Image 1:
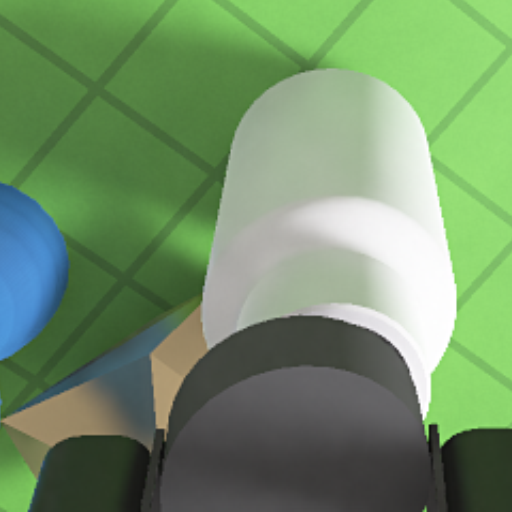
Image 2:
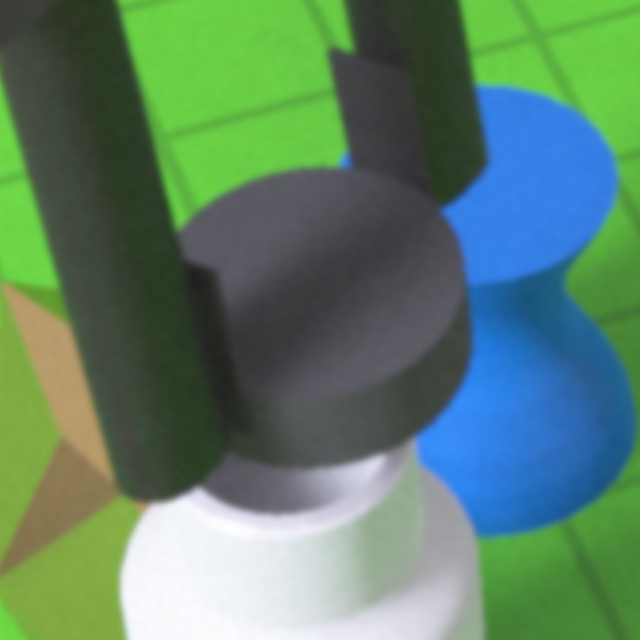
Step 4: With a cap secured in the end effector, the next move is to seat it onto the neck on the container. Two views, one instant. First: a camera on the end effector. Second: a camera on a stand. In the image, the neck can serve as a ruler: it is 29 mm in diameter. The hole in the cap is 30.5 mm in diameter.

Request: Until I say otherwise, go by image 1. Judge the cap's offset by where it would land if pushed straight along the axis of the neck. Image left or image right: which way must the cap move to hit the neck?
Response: Image right
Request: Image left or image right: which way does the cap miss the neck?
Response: Image left
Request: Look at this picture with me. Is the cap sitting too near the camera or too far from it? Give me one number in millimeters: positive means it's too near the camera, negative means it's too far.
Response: +3 mm
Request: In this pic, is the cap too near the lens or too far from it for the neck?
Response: Too near
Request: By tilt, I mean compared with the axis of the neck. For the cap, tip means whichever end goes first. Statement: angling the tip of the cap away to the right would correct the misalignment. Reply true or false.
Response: true
